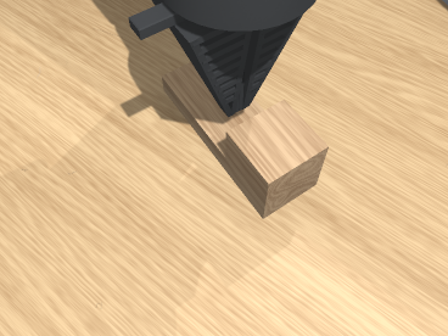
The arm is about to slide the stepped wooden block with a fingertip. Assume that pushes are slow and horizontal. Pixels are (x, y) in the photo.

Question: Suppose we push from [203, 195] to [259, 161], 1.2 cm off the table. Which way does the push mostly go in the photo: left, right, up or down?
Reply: right

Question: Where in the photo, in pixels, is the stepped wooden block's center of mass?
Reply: [248, 136]

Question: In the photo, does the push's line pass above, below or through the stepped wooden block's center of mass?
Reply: Below it

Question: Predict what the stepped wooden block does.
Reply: It slides, and turns counterclockwise by about 25° (seen from above).
